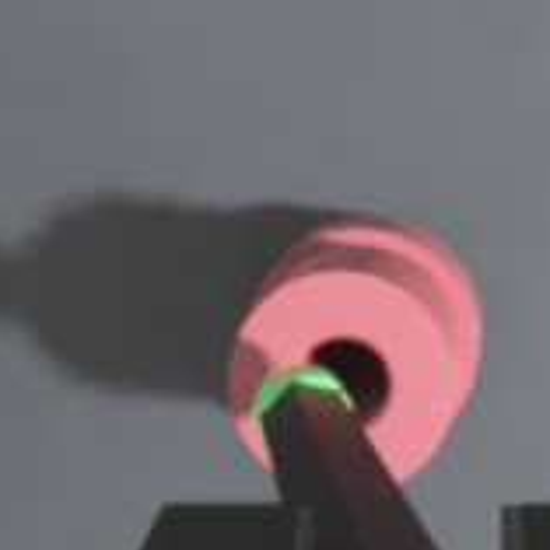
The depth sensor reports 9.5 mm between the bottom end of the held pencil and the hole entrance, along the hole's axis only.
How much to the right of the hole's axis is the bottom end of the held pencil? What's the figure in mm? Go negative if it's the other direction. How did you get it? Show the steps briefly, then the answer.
Leading end at (299, 408), hole at (341, 384)
Gap along the axis ≈ 9.5 mm
Pushed straight in, it lands at (310, 389)
Its miss has a component of 31.4 px left
Scale that way ≈ 8.71 px/mm
Offset = 31.4 / 8.71 = 3.6 mm
Answer: -3.6

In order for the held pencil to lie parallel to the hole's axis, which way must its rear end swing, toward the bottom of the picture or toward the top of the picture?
Down

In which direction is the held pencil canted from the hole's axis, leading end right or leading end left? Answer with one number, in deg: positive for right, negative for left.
-11
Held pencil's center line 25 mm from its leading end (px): (316, 449)
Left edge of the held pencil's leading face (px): (263, 408)
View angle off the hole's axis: 14°
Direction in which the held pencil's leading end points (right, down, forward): [-0.11, -0.02, 0.99]
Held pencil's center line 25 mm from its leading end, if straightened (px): (265, 469)
